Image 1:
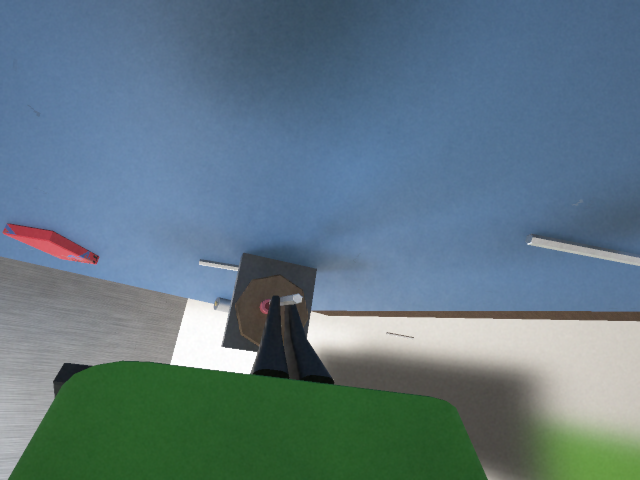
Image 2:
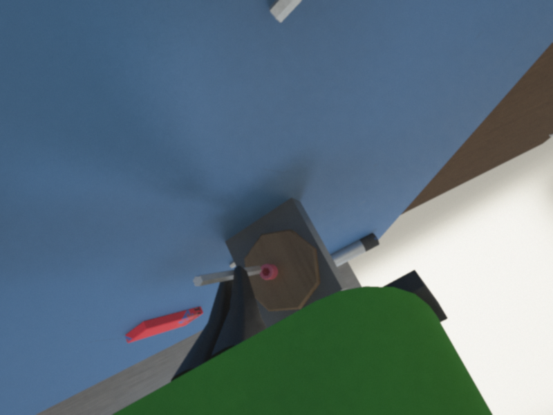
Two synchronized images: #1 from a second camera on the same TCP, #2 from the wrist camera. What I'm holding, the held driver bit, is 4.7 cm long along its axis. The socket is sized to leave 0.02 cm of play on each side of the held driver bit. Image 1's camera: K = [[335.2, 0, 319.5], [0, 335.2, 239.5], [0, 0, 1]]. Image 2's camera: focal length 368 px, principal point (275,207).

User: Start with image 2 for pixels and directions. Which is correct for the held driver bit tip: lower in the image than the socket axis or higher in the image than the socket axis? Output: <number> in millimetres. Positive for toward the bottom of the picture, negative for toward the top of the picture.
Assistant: -1.0
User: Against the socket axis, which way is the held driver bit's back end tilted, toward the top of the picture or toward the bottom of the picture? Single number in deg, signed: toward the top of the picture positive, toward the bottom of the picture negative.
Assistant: -4
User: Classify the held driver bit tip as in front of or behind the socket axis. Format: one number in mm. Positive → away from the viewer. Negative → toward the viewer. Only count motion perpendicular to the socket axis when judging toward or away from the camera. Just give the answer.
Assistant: 0.2
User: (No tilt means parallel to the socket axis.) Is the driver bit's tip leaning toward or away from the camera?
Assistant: It's leaning away from the camera.
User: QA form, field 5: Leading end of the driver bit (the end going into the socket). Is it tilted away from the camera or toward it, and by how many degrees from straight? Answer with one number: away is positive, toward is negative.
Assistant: 2°
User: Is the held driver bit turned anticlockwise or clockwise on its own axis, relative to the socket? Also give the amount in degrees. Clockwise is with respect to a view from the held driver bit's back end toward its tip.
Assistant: Unclear from this view: somewhere between 17 deg clockwise and 15 deg anticlockwise. I'd look again from closer, or from another side.
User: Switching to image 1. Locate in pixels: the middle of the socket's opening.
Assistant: (268,305)
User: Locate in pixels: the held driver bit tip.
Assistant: (272,302)
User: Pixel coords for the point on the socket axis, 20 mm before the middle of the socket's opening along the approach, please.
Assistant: (277,301)
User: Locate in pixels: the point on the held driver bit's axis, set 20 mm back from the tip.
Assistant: (281,301)
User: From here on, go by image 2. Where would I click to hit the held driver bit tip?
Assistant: (258,269)
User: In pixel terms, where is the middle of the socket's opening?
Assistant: (265,271)
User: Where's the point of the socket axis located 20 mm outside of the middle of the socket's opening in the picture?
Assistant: (244,272)
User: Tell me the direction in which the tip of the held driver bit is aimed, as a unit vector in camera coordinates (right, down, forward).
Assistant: [0.36, 0.08, 0.93]
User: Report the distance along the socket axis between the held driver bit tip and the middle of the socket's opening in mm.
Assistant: 7.6 mm
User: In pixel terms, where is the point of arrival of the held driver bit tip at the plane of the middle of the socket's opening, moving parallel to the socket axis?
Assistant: (265,269)
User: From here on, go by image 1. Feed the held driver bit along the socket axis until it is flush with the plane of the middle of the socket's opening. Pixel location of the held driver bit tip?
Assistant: (269,303)
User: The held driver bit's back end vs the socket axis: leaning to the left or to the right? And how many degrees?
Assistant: 0 deg
